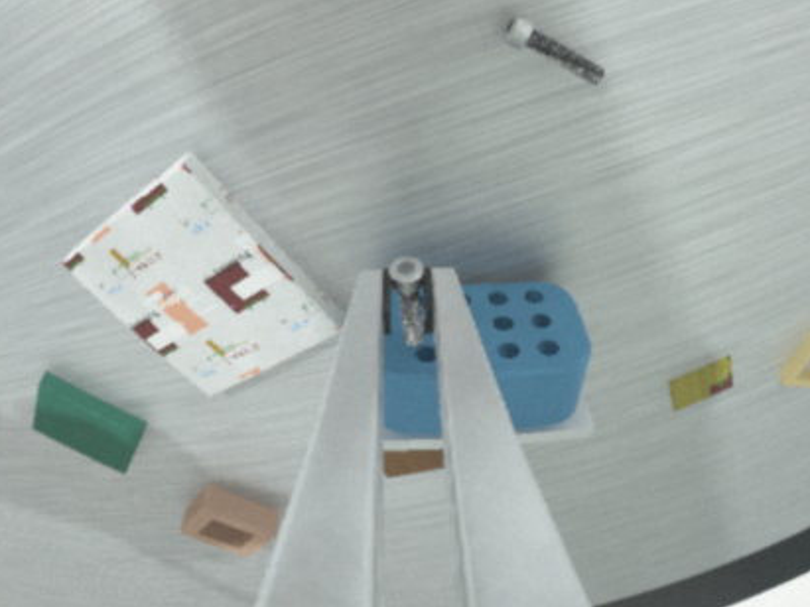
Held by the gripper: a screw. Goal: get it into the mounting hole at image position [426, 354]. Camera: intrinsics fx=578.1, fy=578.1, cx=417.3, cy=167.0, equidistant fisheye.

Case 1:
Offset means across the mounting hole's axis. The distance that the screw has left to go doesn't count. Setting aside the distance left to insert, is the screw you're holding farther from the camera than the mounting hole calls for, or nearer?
Farther

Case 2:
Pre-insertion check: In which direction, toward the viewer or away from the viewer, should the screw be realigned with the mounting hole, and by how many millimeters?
Toward the viewer, 3 mm

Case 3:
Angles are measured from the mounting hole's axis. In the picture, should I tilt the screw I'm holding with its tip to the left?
Yes

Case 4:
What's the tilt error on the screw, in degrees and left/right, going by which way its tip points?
3° right

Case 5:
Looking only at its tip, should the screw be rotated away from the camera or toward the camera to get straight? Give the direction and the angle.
Toward the camera, 10°
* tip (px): x=414, y=338
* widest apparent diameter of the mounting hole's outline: 23 px
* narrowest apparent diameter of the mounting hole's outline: 16 px
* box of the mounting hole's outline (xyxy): [415, 346, 438, 362]
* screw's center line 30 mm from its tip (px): x=406, y=272
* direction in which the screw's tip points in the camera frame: [0.07, 0.79, 0.60]
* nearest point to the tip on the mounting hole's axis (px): x=426, y=345
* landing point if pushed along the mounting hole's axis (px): x=414, y=347
